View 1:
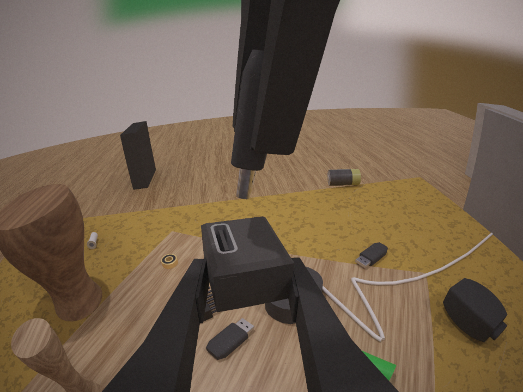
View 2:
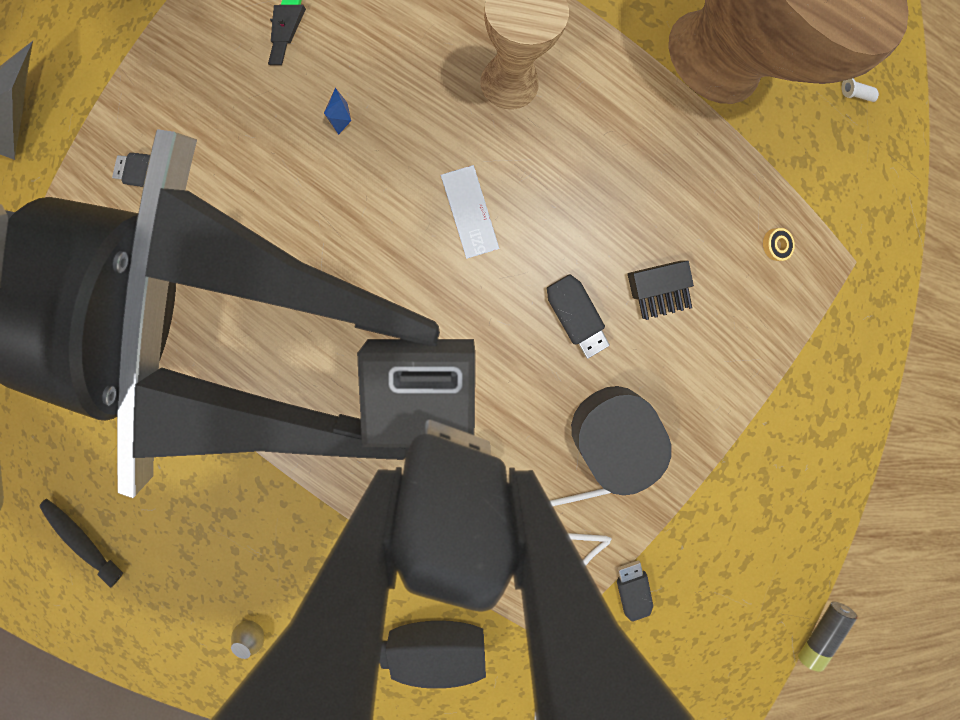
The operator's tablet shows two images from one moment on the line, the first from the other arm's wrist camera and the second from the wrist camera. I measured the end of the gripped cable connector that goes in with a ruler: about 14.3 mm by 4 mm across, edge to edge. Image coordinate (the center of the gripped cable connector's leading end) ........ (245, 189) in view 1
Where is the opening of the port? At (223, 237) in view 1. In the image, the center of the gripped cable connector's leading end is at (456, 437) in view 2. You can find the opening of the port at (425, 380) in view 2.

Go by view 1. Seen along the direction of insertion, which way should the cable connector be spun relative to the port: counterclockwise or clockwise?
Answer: It should be spun counterclockwise.
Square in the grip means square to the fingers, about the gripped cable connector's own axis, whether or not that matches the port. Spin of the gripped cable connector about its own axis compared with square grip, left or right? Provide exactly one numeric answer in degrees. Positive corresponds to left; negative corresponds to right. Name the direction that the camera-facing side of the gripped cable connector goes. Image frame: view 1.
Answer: 22.5
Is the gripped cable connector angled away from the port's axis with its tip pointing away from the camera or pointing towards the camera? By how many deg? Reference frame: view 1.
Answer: towards, 1.4°
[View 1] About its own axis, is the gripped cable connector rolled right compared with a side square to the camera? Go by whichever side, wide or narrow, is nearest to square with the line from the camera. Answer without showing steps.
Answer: no
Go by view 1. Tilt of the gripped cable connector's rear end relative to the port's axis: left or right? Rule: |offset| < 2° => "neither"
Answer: right
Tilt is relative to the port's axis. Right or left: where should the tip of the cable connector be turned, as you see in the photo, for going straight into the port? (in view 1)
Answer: right
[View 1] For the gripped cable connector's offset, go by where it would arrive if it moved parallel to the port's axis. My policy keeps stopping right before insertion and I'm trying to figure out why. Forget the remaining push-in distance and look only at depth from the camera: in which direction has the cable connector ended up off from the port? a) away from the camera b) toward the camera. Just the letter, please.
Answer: a
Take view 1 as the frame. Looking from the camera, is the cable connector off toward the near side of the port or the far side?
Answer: Far side
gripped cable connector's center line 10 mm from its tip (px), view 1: (249, 159)
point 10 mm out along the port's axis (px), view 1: (222, 209)
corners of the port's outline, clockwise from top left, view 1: (212, 226), (225, 224), (235, 250), (220, 252)
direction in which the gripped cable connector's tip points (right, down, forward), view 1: [-0.15, 0.90, 0.40]
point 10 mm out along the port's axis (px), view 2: (422, 394)
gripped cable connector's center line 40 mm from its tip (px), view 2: (454, 578)
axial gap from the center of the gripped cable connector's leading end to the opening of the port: 12.0 mm
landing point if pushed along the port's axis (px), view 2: (456, 416)
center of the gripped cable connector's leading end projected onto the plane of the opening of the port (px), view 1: (245, 222)
